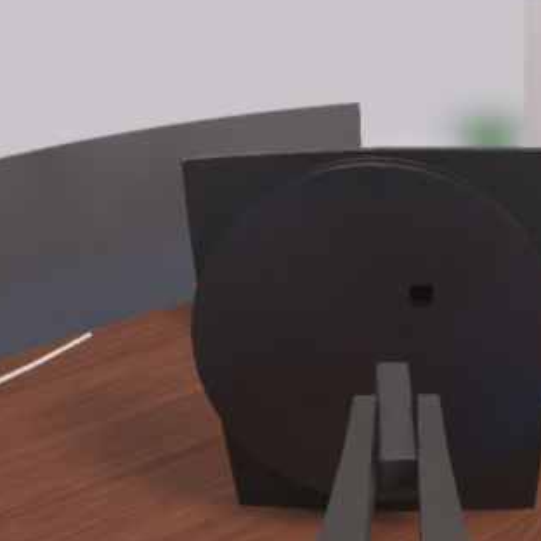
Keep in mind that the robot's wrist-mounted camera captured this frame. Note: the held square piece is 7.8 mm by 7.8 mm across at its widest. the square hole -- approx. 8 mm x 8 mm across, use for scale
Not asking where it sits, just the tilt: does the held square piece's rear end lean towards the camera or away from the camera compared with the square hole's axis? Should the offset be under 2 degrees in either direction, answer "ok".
ok
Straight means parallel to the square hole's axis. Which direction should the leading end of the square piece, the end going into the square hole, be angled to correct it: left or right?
right
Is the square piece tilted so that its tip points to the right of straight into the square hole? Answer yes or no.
no
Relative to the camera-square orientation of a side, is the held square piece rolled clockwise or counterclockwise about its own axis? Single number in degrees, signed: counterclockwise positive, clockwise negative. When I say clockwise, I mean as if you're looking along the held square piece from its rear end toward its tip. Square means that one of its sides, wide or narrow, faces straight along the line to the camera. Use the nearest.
-2
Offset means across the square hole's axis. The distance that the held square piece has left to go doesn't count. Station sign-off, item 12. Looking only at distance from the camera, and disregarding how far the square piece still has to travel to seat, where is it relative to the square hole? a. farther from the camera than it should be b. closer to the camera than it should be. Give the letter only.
b
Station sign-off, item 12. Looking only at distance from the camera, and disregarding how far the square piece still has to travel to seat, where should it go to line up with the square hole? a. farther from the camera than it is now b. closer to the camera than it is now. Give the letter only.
a
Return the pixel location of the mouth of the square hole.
(421, 295)
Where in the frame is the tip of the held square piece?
(392, 375)
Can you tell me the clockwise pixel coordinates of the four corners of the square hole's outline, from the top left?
(409, 285), (432, 285), (432, 306), (409, 306)
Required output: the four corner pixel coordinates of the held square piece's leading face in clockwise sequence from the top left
(375, 362), (407, 361), (408, 388), (376, 390)
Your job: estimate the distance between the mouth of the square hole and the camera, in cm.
20.5 cm
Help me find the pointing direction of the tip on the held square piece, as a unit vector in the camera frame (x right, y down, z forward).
[-0.05, -0.41, 0.91]
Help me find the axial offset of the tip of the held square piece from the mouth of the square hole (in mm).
64.9 mm
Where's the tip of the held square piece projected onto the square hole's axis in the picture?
(421, 395)
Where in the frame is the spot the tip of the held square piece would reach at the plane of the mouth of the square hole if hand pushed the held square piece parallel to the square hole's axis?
(400, 280)
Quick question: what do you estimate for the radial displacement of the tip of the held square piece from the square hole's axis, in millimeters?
9.0 mm
